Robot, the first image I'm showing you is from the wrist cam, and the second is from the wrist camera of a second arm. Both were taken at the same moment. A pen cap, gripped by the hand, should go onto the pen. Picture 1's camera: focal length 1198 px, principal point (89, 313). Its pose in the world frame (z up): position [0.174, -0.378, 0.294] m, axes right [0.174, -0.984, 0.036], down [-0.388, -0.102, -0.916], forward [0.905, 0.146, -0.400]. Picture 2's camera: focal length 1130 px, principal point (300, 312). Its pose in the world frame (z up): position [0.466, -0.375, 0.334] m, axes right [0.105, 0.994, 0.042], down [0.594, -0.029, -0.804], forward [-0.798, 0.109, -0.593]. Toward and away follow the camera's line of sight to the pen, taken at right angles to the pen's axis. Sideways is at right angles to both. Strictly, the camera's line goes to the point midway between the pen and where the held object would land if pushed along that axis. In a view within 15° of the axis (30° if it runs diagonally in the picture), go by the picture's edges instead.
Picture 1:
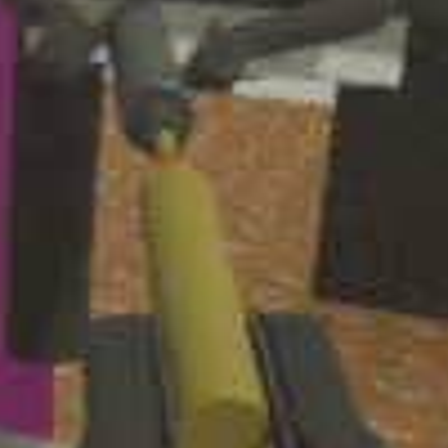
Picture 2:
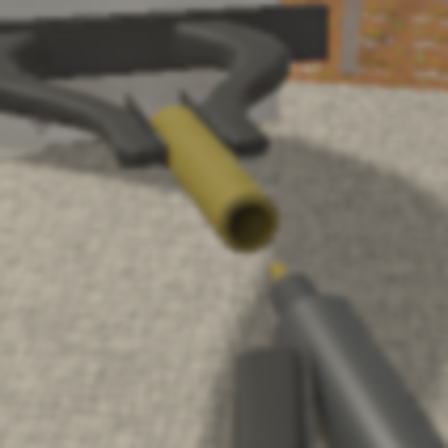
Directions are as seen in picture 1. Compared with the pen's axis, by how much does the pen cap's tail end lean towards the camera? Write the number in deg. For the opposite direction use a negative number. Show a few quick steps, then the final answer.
If it were straight, the pen cap would be seen about 23° from end-on
It's seen about 29° from end-on
Its tail end leans 29 - 23 = 6° farther from the camera, so its leading end points closer to the camera
Final answer: -6
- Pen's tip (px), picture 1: (167, 155)
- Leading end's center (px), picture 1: (174, 198)
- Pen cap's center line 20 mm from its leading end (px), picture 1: (190, 280)
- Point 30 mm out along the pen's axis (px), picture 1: (189, 241)
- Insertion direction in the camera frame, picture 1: [-0.03, -0.46, 0.89]
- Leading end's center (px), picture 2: (249, 224)
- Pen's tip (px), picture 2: (276, 267)
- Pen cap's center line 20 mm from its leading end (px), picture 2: (214, 181)
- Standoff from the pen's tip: 14.3 mm
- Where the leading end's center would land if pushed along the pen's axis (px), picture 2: (278, 272)
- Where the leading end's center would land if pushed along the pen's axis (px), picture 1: (164, 160)
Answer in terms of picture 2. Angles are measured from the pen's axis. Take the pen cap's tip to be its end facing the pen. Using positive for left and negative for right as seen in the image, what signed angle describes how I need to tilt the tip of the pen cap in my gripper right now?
4°
